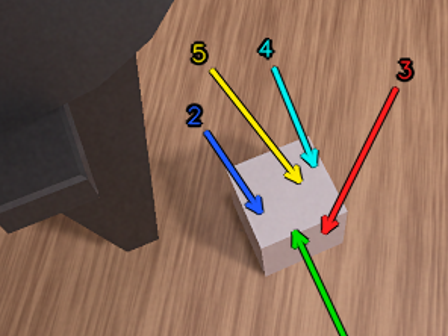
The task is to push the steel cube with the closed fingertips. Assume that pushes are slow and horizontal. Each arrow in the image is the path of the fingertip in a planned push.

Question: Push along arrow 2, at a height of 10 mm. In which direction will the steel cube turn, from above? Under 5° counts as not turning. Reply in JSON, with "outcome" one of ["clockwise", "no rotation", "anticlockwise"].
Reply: {"outcome": "anticlockwise"}
